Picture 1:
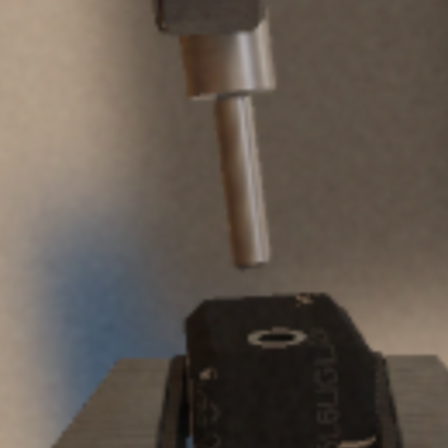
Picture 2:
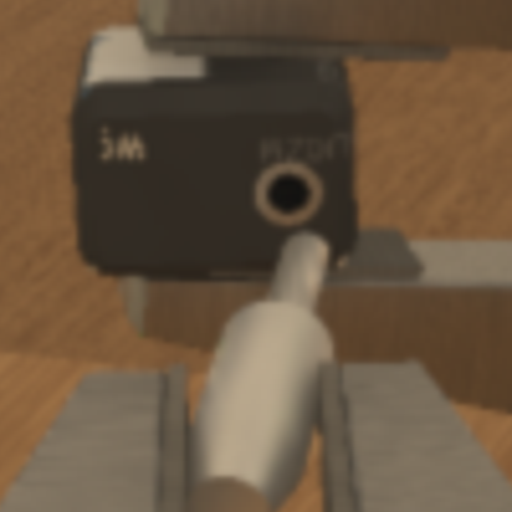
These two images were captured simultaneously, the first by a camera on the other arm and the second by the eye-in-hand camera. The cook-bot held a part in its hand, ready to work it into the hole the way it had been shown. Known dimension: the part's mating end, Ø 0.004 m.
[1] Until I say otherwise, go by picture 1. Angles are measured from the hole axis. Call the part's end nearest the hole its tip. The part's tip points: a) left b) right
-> b
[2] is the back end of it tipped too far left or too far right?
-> left
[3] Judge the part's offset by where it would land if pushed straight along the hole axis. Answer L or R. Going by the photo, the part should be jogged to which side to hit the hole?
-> R
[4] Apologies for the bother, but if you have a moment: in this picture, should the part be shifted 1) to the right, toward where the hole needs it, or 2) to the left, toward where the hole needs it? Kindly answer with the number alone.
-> 1
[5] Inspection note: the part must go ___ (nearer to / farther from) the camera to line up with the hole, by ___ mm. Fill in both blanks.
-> Farther from, 1.6 mm
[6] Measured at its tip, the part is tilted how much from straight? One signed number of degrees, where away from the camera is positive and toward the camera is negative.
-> -10°
